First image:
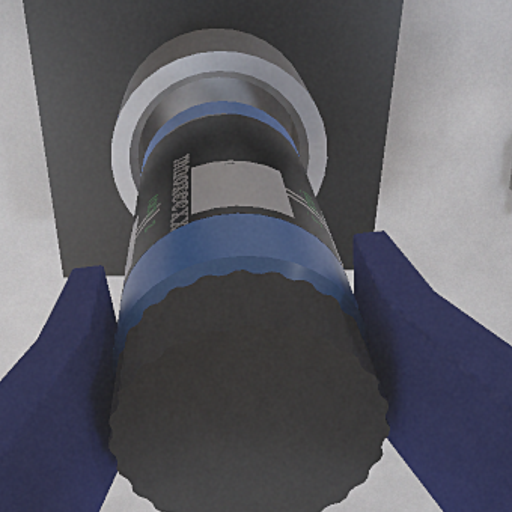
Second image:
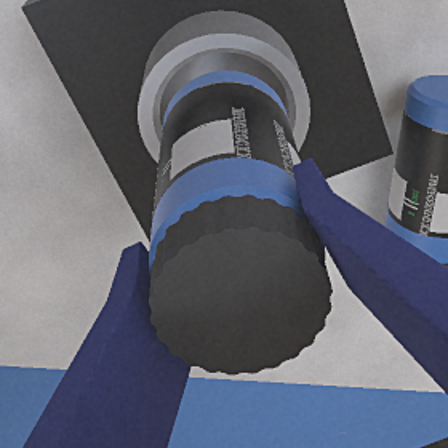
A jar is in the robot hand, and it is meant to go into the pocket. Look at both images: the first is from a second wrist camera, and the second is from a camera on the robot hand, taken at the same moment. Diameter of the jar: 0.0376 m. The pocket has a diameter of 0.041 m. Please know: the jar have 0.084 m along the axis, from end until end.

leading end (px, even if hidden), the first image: [221, 175]
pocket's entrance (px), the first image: [219, 160]
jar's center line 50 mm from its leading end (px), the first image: [233, 291]
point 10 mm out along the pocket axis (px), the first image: [221, 177]
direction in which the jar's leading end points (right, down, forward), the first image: [-0.03, -0.49, 0.87]
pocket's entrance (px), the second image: [225, 116]
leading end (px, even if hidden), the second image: [226, 126]
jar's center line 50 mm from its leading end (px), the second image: [233, 213]
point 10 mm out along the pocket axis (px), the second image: [226, 129]
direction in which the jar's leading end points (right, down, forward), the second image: [-0.12, -0.42, 0.90]
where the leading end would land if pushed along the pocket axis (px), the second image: [225, 115]
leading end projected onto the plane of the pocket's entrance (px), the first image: [219, 161]
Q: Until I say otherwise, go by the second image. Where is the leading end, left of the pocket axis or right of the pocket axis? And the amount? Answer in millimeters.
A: left, 0.1 mm
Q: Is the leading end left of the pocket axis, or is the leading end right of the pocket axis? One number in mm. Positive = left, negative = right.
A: 0.1
